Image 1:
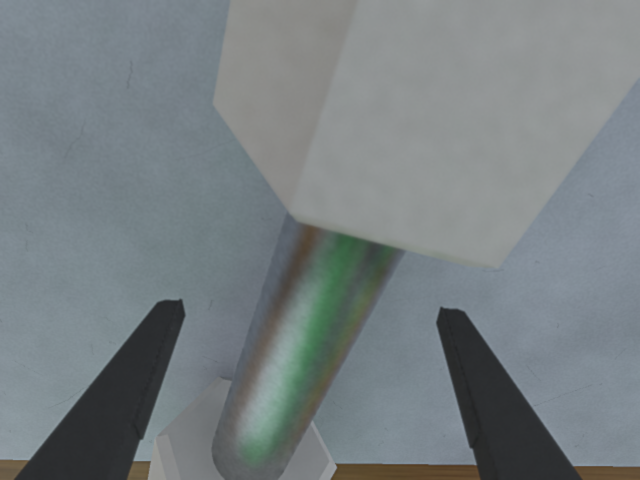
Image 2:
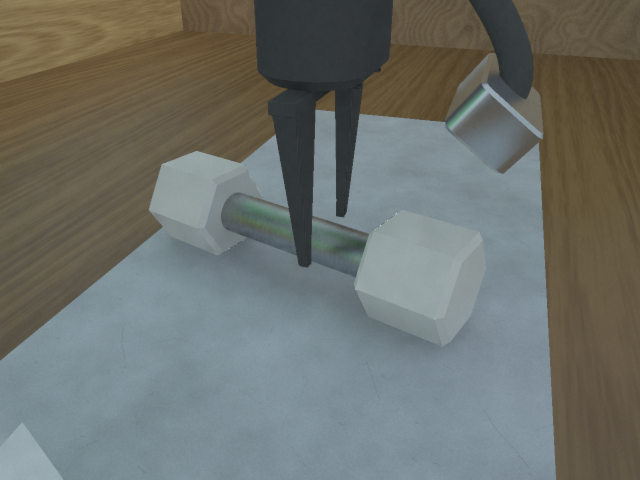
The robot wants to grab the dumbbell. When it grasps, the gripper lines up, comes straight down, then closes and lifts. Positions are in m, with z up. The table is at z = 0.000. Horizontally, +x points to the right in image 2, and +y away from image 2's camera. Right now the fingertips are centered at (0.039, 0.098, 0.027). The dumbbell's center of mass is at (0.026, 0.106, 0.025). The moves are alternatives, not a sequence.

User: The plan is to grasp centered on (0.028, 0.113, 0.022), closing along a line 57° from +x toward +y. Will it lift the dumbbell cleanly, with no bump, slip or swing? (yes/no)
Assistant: yes

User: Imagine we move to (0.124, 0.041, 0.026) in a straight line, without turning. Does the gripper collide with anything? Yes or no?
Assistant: Yes
